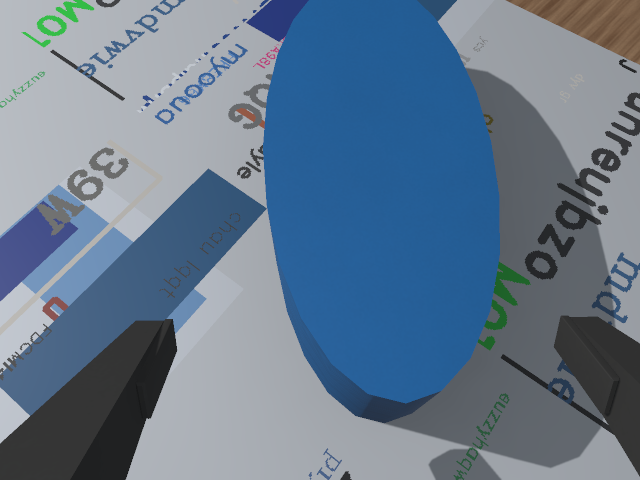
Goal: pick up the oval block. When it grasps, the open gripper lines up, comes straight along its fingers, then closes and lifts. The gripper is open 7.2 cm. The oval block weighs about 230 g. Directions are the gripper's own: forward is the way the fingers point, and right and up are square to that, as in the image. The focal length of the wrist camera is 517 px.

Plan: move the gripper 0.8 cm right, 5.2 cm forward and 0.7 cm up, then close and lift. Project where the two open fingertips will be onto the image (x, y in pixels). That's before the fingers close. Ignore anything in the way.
(247, 204) and (508, 202)

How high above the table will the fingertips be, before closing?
3.1 cm

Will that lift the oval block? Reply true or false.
true

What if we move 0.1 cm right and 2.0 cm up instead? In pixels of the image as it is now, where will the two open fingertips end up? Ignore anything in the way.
(169, 236) and (586, 233)

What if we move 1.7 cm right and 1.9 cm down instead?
(270, 412) and (620, 408)
